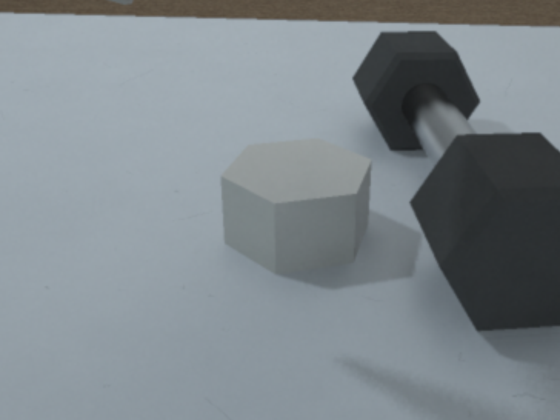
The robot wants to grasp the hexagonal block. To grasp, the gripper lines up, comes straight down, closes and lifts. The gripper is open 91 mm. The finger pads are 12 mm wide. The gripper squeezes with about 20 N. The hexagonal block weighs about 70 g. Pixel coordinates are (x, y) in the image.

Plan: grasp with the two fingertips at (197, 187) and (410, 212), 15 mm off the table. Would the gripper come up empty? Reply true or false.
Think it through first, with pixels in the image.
Way in: clear.
The fingers overlap it by 16 mm from their tips.
Width at the pads: 53 mm
Once gripped, the pads press on it head-on.
Weight: about 70 g
Center of mass: (298, 201), 2 mm horizontally from the middle of where it's gripped
The pads can hold that.
Answer: false
